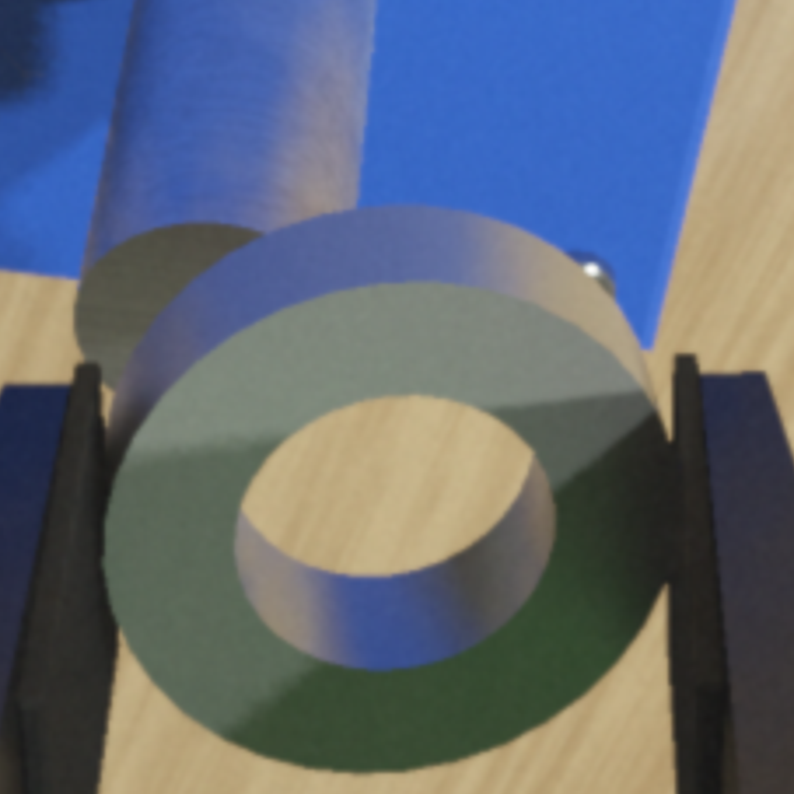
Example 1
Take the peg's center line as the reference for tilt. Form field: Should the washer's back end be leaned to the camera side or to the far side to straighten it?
The back end should be leaned 12.1° to the far side.
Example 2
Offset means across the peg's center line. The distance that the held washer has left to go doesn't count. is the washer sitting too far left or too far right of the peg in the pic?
too far right
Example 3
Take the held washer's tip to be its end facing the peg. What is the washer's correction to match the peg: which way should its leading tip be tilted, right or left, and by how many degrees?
Right, 7.0 degrees
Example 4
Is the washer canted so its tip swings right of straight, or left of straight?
Left
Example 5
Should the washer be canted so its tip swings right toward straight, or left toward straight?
Right
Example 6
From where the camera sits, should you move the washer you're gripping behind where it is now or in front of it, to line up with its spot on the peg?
Behind
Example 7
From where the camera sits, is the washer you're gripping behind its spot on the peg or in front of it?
In front
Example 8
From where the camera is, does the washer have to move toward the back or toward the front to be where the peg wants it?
back
